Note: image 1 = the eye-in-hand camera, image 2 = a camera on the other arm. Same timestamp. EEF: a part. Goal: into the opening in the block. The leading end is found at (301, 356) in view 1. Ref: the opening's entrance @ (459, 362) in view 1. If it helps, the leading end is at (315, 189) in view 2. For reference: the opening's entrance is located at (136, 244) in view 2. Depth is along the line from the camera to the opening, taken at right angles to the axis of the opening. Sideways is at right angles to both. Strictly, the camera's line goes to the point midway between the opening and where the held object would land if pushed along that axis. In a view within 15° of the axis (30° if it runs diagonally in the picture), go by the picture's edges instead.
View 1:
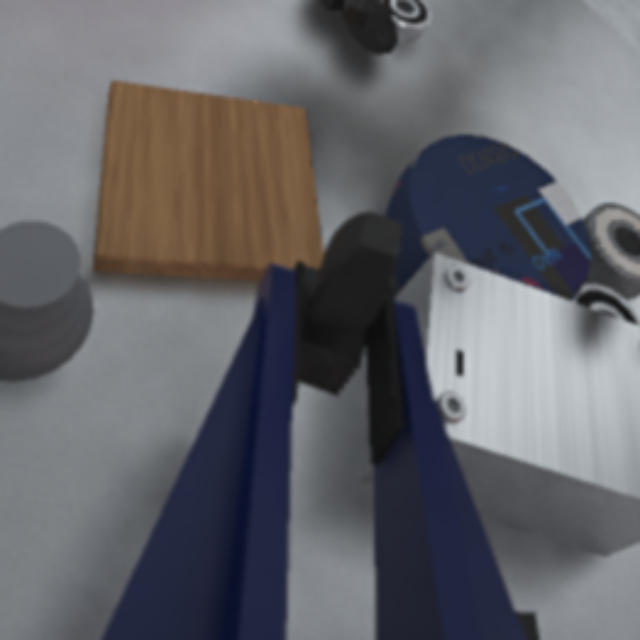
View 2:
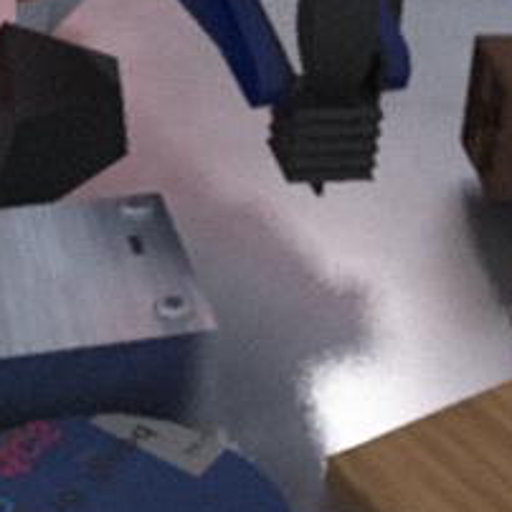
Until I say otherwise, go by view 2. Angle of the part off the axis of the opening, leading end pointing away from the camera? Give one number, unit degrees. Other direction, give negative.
-1

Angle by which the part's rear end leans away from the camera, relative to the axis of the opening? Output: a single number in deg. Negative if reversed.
+1

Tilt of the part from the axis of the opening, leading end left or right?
Left

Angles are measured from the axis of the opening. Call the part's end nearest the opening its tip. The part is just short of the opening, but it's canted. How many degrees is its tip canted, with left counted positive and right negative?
+3°

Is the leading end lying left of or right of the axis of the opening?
Right

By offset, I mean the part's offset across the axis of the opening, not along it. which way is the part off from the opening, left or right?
right

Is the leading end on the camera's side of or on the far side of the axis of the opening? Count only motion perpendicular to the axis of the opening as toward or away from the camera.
Far side

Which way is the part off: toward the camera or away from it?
Away from the camera, 19 mm.

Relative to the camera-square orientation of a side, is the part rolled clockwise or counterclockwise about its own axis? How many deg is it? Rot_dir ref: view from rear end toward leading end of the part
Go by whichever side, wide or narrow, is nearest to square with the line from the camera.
Unclear from this view: probably between 4 deg counterclockwise and 37 deg counterclockwise. I'd look again from closer, or from another side.
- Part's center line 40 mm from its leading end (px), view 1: (370, 249)
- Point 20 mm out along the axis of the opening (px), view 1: (507, 320)
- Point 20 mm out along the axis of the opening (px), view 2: (134, 135)
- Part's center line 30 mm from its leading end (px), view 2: (335, 28)
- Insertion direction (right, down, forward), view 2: [0.00, 0.85, 0.52]
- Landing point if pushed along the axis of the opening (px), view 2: (315, 191)
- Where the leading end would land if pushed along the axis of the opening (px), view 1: (300, 357)

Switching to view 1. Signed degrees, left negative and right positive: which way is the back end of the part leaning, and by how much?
-2°
